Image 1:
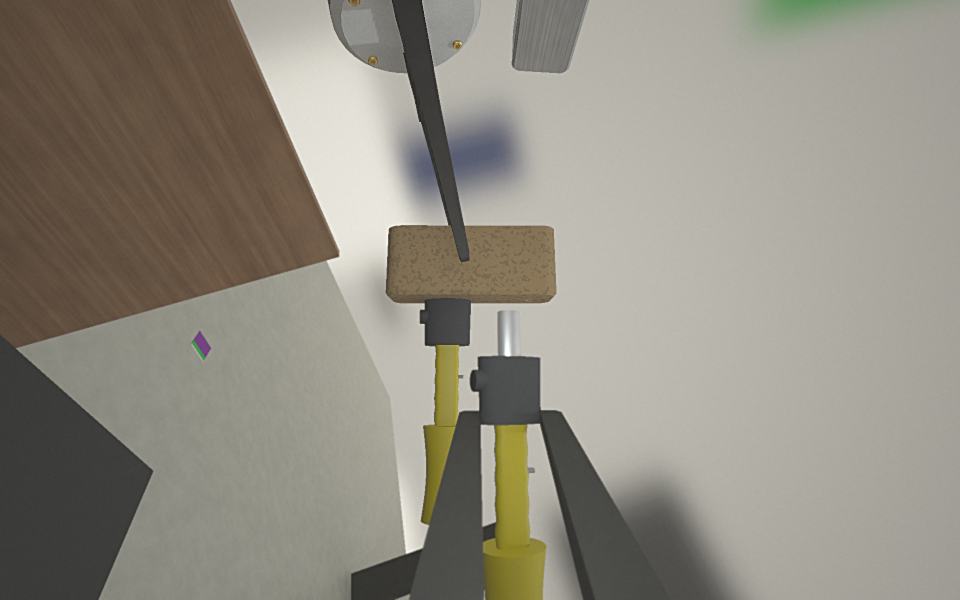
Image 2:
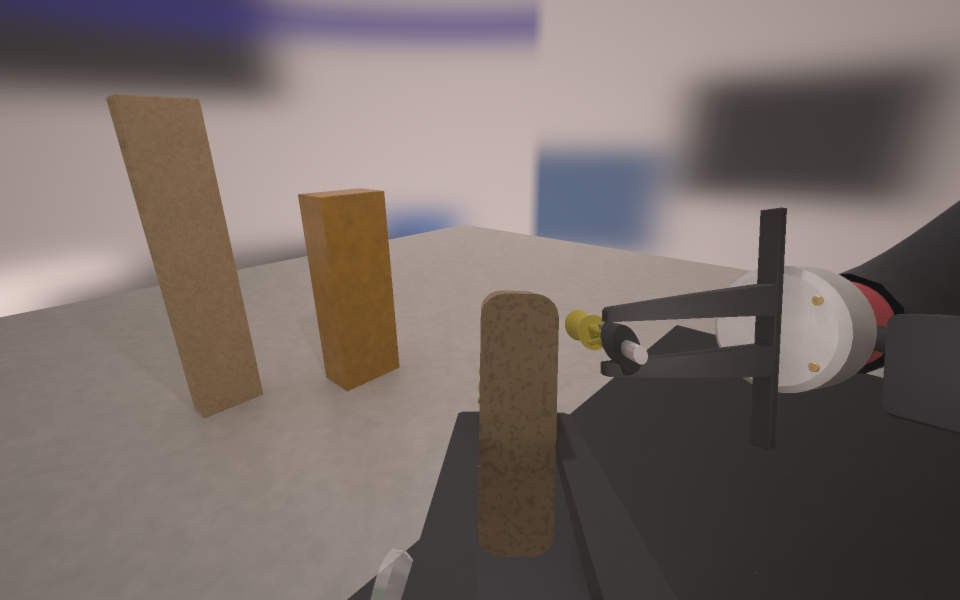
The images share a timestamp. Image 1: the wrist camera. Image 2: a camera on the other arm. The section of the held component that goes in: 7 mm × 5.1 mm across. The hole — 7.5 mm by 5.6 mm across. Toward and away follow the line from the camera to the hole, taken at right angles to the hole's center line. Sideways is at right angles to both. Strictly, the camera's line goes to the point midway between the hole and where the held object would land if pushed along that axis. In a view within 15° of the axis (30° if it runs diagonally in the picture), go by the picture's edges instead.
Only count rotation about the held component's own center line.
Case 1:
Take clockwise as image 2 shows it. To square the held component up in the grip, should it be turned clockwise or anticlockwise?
Clockwise
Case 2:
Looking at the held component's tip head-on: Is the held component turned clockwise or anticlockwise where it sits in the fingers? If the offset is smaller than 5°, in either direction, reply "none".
Anticlockwise
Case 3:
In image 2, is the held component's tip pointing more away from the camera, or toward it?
Toward
